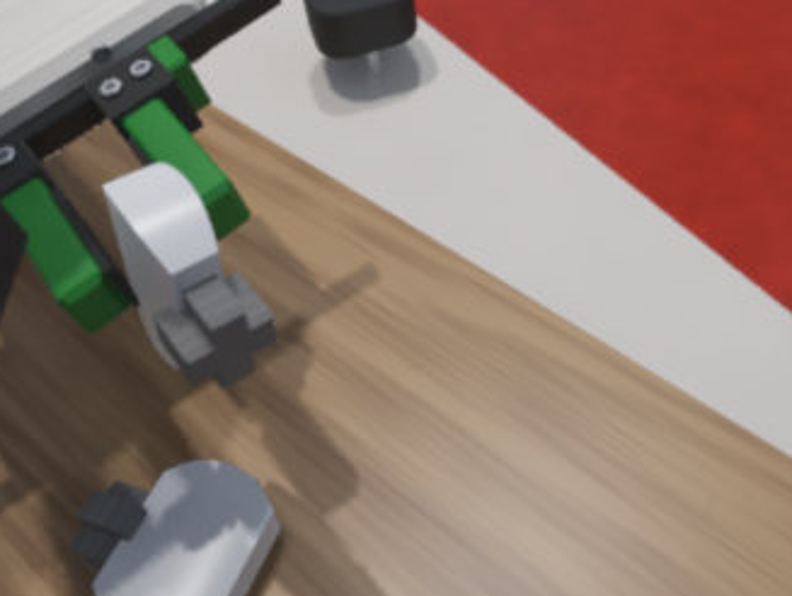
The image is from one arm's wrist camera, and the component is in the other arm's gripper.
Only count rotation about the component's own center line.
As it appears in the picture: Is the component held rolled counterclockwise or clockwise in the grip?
clockwise
